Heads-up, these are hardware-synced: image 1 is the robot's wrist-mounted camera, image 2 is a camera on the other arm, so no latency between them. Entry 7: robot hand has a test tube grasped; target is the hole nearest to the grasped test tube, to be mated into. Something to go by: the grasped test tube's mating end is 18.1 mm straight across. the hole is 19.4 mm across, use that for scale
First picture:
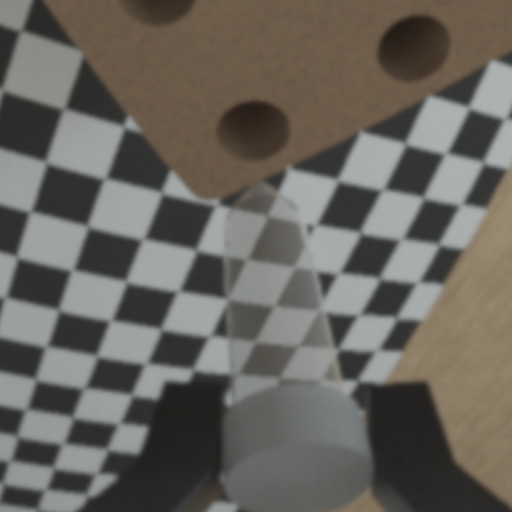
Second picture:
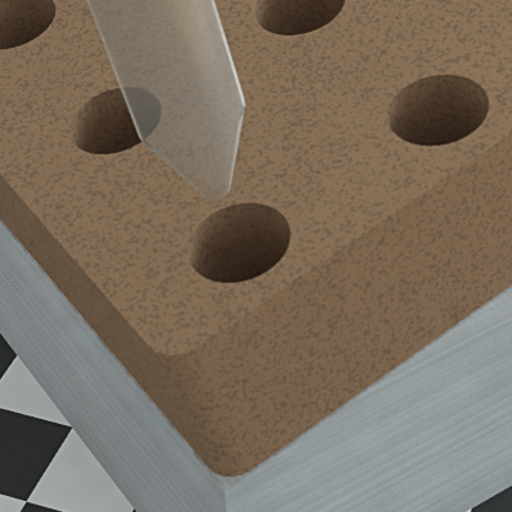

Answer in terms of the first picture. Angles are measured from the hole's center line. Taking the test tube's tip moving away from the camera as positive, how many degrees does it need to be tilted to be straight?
-6.5°
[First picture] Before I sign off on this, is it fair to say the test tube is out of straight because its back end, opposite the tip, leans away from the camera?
No
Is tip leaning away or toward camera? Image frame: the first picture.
away
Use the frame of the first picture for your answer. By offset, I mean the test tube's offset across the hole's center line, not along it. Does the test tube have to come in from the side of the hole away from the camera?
Yes
